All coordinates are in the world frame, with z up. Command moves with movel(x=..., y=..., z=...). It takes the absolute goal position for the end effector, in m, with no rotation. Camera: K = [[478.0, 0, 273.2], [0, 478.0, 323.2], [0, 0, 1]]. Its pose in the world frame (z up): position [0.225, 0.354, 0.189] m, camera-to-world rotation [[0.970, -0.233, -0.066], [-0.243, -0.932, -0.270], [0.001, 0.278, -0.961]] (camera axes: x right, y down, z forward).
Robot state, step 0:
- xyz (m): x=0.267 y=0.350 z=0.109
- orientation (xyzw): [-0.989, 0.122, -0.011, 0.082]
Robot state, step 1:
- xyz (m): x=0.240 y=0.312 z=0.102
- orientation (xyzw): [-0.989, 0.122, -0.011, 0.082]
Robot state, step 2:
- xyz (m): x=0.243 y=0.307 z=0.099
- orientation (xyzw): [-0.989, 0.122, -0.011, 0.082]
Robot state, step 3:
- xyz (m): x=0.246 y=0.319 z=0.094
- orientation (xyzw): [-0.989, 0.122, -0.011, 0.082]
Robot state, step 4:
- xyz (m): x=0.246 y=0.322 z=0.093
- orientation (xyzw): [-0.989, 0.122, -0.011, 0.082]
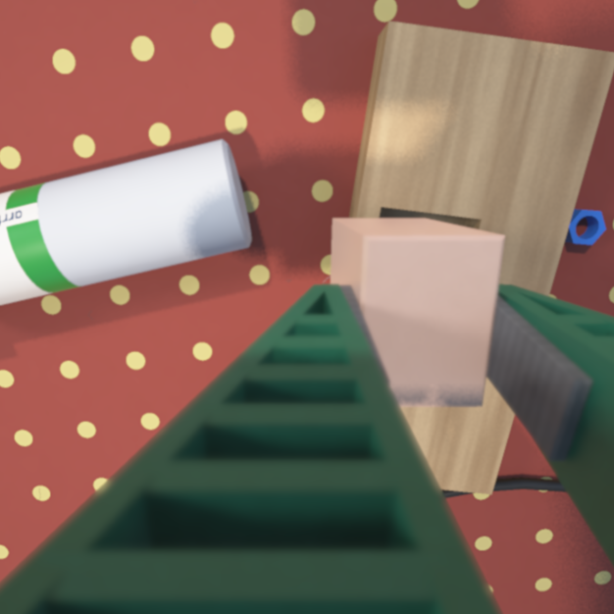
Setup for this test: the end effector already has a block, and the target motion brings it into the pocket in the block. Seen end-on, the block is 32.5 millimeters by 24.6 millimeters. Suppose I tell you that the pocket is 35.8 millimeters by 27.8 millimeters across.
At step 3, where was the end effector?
x=0.246 y=0.319 z=0.094
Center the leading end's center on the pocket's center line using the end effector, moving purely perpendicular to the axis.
movel(x=0.258, y=0.318, z=0.093)
